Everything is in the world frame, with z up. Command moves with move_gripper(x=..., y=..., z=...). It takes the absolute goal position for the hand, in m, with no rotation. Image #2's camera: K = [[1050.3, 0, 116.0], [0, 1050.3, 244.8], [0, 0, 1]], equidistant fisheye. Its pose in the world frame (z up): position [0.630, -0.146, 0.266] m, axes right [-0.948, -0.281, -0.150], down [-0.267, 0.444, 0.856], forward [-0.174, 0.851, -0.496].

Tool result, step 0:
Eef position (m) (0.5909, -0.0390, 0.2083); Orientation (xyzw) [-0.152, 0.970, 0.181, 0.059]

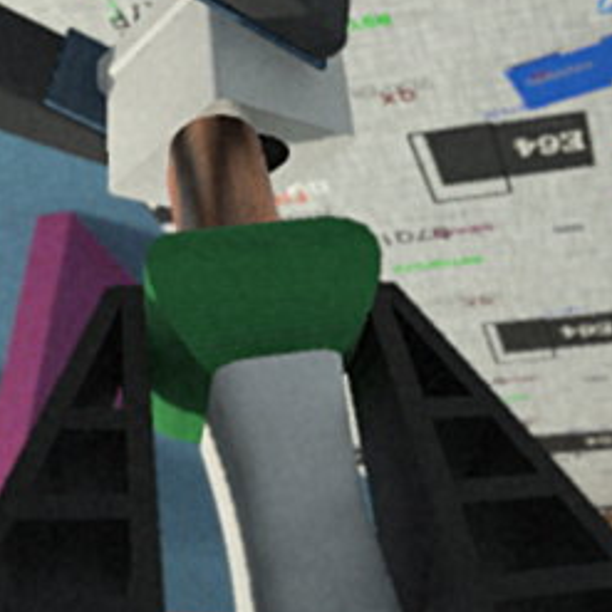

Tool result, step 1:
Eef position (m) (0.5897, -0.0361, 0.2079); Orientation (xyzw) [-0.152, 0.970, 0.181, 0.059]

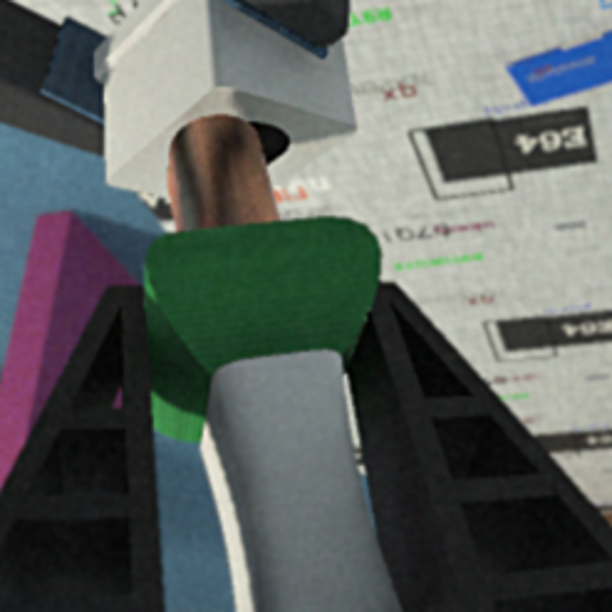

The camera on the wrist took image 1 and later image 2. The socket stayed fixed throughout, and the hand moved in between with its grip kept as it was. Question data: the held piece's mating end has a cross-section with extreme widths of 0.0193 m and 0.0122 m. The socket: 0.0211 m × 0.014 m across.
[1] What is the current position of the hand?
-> (0.5897, -0.0361, 0.2079)

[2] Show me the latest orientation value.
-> [-0.152, 0.970, 0.181, 0.059]
